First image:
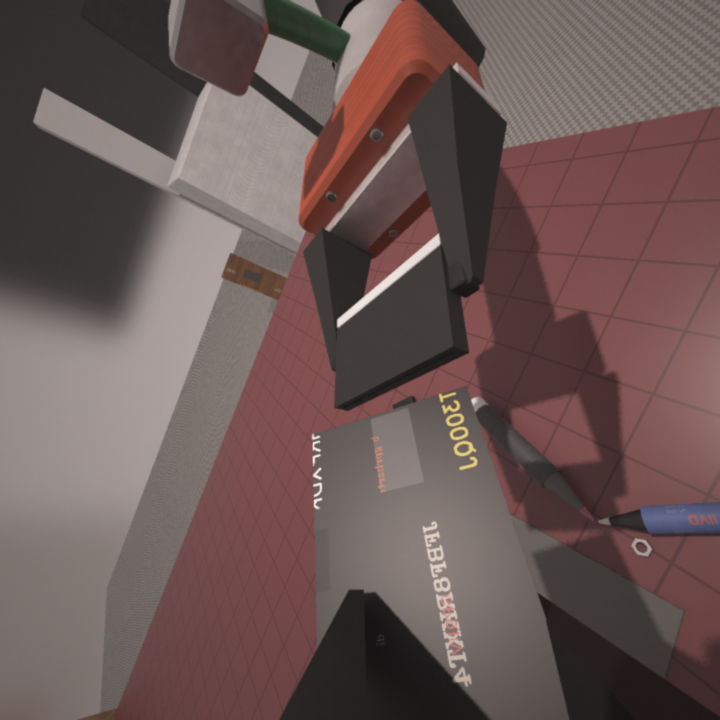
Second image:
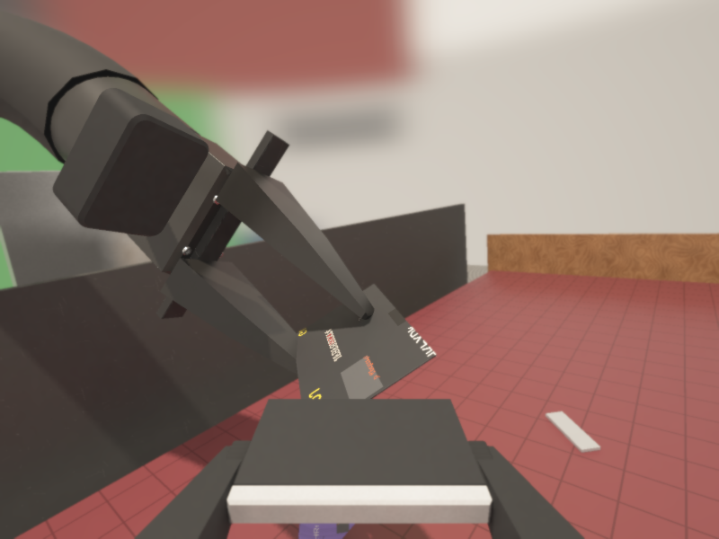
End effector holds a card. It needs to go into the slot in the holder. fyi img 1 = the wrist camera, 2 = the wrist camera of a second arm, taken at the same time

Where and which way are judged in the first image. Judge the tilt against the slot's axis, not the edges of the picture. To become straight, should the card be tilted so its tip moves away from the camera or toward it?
It should be tilted so its tip moves toward the camera.
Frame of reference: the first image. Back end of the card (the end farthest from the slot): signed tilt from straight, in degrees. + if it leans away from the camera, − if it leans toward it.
-11°
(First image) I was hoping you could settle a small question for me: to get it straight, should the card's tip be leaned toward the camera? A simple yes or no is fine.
Yes
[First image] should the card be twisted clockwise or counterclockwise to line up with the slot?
counterclockwise
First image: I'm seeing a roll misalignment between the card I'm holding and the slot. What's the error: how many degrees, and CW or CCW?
31° CW
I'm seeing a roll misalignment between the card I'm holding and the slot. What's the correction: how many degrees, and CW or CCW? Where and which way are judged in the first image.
31° CCW
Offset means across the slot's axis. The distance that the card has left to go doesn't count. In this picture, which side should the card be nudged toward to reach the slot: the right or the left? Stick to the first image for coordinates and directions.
It should be nudged toward the right.
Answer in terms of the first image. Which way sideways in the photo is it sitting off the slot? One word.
left
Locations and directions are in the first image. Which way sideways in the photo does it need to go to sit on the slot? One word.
right
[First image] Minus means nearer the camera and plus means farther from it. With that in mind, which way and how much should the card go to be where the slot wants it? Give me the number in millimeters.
-4.3 mm
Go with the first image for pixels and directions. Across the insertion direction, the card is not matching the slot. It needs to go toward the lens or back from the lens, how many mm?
Toward the lens, 4.3 mm.
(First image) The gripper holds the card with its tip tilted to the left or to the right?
The tip is tilted to the left.
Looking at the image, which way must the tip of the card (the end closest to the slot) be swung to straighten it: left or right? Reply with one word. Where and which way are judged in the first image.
right
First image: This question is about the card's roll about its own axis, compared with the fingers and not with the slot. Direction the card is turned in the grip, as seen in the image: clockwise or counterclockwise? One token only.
counterclockwise
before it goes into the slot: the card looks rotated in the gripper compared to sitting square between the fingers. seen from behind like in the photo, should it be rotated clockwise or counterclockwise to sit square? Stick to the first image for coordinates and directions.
clockwise
